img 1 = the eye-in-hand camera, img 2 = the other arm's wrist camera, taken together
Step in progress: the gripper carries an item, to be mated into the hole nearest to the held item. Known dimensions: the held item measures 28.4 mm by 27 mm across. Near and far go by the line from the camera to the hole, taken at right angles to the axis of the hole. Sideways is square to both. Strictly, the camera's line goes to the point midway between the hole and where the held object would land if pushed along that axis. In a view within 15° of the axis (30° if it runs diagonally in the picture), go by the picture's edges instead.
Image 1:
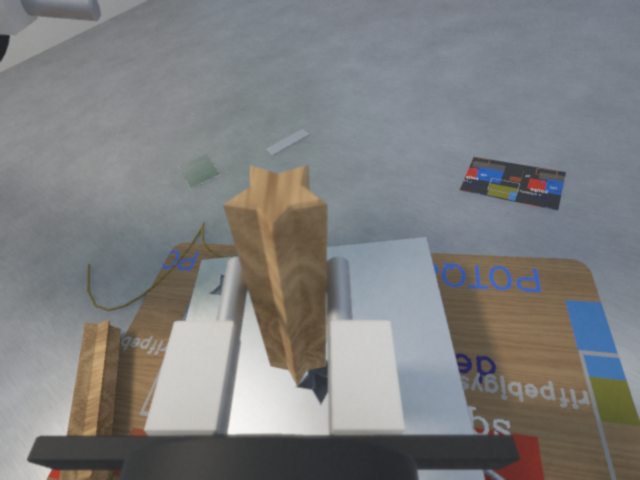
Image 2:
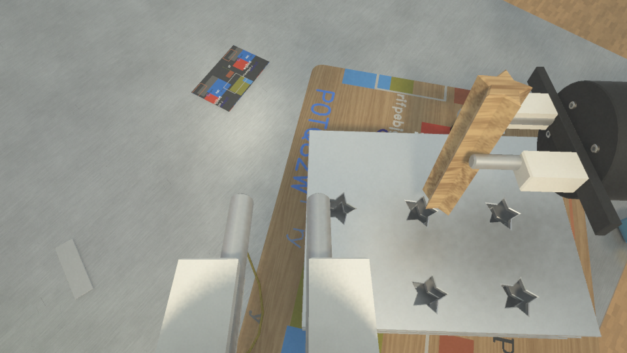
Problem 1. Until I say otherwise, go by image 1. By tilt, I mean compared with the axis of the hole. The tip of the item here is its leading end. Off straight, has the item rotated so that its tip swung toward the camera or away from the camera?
Away from the camera
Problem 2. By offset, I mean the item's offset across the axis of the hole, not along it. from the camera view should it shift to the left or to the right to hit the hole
to the right
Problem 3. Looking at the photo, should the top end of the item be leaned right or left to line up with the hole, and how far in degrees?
Left, 8°
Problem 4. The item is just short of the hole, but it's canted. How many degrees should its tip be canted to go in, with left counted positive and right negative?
-8°
